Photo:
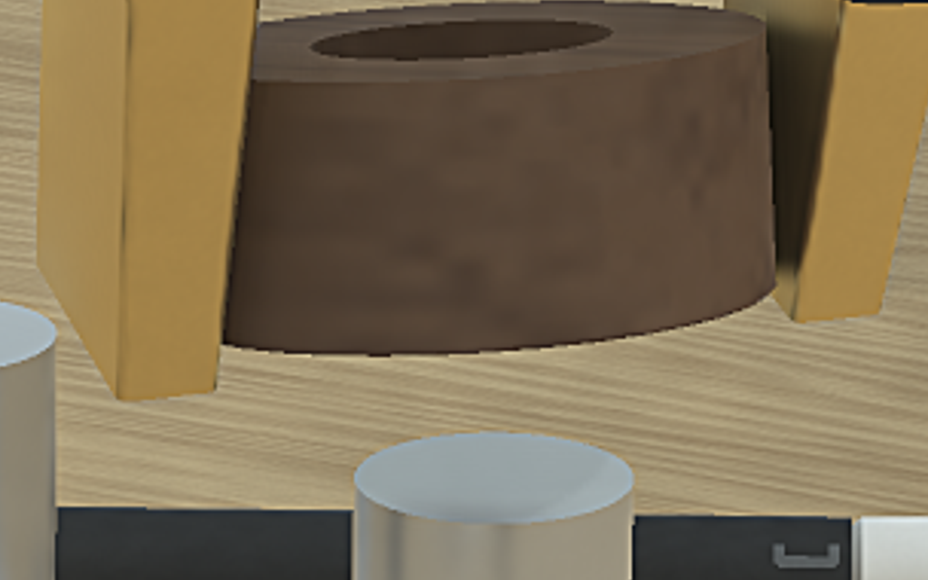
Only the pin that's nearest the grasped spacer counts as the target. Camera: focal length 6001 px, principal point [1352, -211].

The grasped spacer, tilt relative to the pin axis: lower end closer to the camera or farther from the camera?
closer

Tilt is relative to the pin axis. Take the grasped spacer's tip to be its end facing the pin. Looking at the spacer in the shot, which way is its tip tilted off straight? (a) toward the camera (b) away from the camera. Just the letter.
a
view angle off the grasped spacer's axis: 80.3°
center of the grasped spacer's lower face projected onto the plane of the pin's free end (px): [469, 481]
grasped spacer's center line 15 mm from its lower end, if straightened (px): [478, 93]

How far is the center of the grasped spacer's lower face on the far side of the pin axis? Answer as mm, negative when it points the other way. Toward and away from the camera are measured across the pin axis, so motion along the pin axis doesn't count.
-1.0
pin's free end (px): [494, 477]
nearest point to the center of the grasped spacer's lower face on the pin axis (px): [498, 297]
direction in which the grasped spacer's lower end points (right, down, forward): [0.03, 1.00, 0.09]

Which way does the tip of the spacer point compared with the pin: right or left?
Right
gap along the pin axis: 13.3 mm
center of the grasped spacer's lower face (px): [473, 300]
